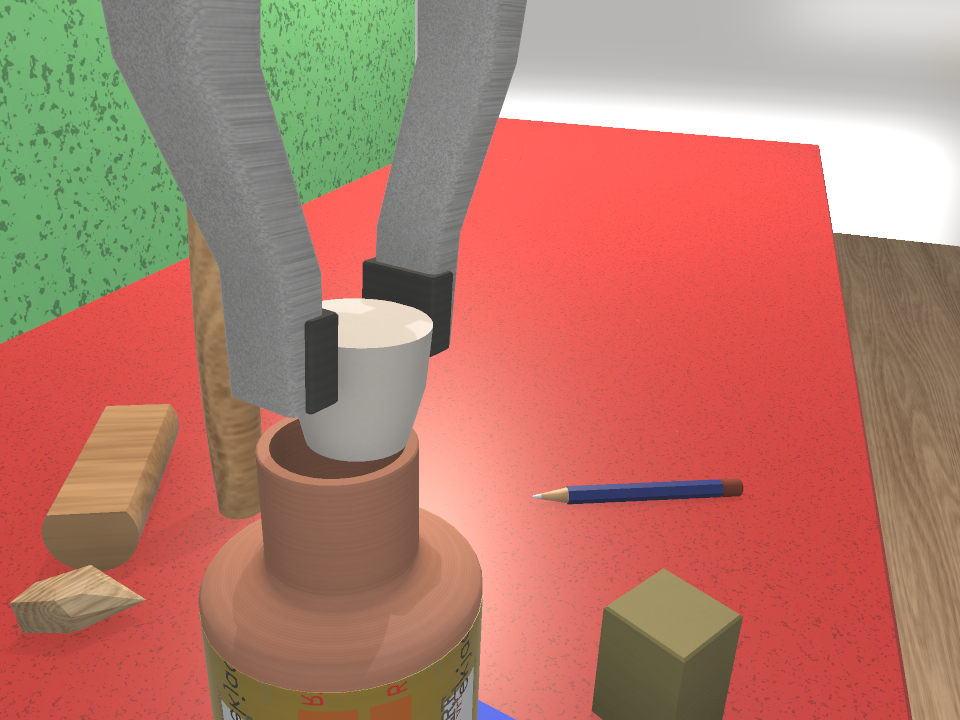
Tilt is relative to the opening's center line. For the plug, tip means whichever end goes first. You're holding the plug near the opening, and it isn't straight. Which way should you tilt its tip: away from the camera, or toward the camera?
away
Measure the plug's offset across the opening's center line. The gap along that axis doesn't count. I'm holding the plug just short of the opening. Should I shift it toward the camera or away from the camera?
I should shift it away from the camera.
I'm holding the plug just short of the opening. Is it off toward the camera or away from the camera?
It's off toward the camera.
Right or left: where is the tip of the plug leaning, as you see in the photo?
left
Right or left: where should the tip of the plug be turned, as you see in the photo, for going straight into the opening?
right
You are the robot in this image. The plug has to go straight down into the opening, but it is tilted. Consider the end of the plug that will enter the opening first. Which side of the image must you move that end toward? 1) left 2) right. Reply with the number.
2
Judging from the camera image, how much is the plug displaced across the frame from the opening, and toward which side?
4.3 mm toward the right
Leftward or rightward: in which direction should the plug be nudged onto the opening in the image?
Leftward
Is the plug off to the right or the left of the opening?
It's off to the right.
